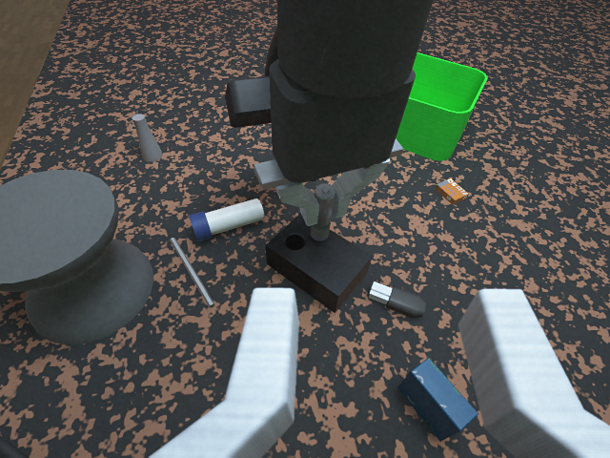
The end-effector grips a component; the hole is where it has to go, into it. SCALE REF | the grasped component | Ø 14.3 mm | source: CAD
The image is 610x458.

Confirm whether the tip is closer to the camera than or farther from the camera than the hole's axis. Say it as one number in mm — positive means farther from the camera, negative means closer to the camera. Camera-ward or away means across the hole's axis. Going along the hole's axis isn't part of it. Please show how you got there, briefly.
Tip at (319,233), hole at (295,241)
Gap along the axis ≈ 4.9 mm
Pushed straight in, it lands at (319,237)
Its miss has a component of 5.4 px farther from the camera
Scale that way ≈ 1.0 px/mm
Offset = 5.4 / 1.0 = 5.4 mm
Answer: 5.4
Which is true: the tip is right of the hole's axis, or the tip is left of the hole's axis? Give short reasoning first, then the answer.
Tip at (319,233), hole at (295,241)
Gap along the axis ≈ 4.9 mm
Pushed straight in, it lands at (319,237)
Its miss has a component of 23.7 px right
Scale that way ≈ 1.26 px/mm
Offset = 23.7 / 1.26 = 18.8 mm
Answer: Right
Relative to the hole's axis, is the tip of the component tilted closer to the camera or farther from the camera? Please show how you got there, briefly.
If it were straight, the component would be seen about 39° from end-on
It's seen about 35° from end-on
Its upper end leans 39 - 35 = 4° closer to the camera, so its tip points farther from the camera
Answer: Farther
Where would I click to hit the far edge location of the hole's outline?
(295,233)
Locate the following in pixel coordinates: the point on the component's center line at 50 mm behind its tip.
(325,190)
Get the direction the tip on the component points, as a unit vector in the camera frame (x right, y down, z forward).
[-0.04, 0.57, 0.82]
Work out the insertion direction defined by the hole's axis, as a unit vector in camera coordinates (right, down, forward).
[-0.04, 0.62, 0.78]
